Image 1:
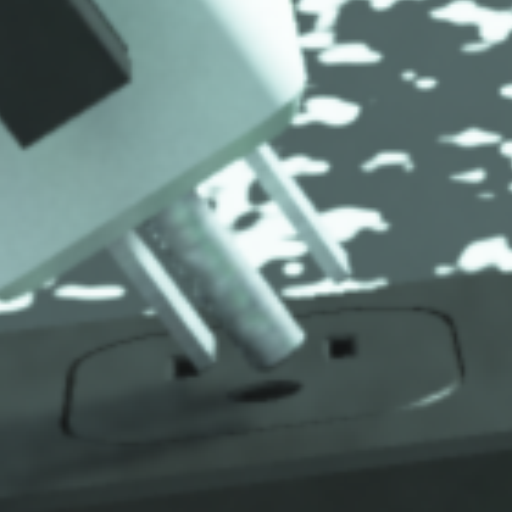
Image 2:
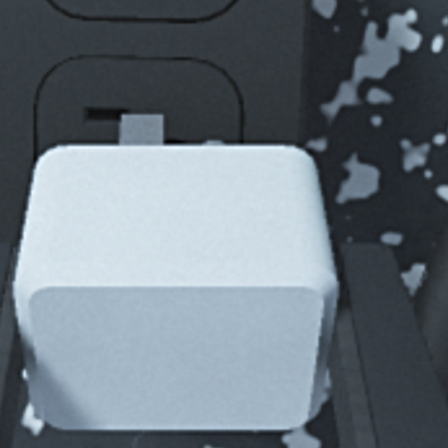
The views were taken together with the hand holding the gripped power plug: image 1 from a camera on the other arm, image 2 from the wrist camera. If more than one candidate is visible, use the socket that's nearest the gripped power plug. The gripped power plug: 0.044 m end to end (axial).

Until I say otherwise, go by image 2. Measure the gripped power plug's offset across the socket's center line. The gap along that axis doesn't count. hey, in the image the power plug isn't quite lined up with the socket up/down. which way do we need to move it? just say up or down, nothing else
down
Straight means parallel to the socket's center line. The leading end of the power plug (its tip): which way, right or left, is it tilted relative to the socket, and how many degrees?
Left, 2°
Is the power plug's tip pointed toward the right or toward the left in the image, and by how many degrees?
Toward the left, 2°
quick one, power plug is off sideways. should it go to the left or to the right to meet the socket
to the left
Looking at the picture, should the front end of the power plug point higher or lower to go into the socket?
lower
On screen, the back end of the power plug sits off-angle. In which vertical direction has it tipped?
Down
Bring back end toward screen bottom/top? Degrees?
Toward screen top, 27°
